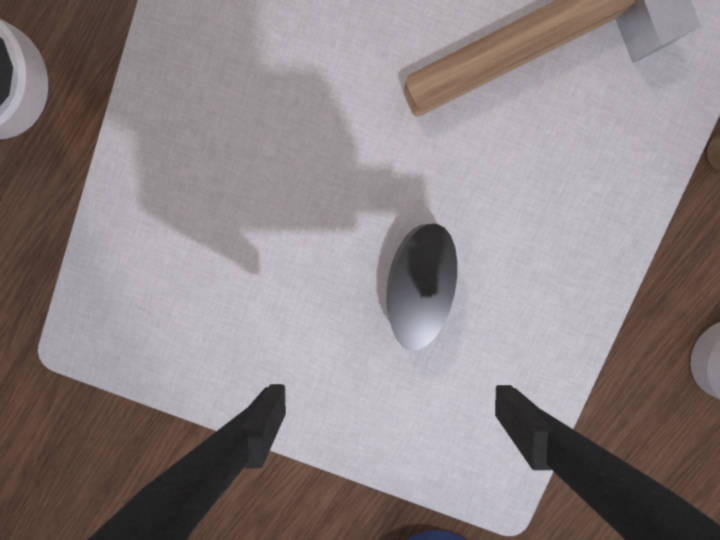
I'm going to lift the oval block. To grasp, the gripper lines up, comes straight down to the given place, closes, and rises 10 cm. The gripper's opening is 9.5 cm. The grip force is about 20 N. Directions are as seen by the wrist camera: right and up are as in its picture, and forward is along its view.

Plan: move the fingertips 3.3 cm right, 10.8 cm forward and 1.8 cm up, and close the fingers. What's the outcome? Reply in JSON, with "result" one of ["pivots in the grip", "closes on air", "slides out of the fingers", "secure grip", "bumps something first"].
{"result": "secure grip"}

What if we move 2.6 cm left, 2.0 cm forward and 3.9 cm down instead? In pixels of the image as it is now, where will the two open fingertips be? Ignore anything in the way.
(241, 462) and (428, 464)

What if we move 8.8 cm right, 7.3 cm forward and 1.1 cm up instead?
(443, 344) and (590, 344)

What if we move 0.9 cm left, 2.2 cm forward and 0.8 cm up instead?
(277, 368) and (462, 369)

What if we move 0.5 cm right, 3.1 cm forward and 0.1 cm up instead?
(305, 378) and (482, 378)
